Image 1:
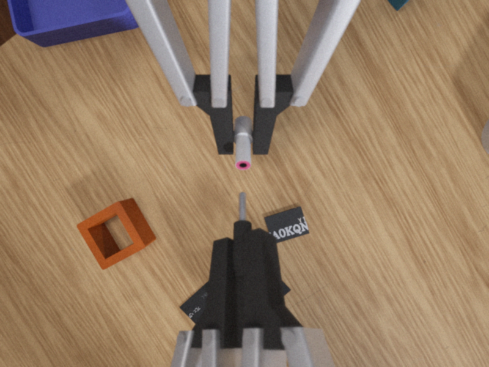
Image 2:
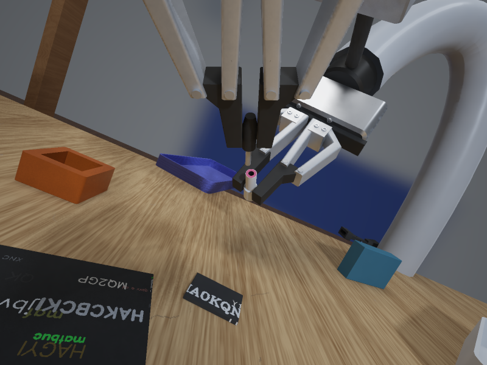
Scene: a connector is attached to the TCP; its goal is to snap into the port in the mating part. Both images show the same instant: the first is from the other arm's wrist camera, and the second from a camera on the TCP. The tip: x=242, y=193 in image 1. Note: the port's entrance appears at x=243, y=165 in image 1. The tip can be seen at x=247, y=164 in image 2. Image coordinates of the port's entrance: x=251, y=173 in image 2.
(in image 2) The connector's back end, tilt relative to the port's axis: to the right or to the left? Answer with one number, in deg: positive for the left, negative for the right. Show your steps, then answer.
Tip at x=247, y=164
30 mm back along its center line: x=249, y=133
If it were straight, that would be at x=248, y=133
The difference has a component of 0.9 px to the right
At about 1.66 px/mm, that's 0.9 / 1.66 = 0.5 mm
Its back end leans asin(0.5 / 30) = 1° that way, so its tip points to the left
Final answer: -1
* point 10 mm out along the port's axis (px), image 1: x=243, y=180
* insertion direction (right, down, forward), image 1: [0.00, -0.84, 0.55]
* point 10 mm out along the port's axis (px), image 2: x=251, y=165
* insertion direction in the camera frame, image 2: [0.01, 0.54, 0.84]
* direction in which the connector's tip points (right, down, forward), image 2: [-0.01, 0.55, 0.83]
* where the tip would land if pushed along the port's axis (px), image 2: x=247, y=176
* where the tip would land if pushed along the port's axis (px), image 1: x=242, y=169
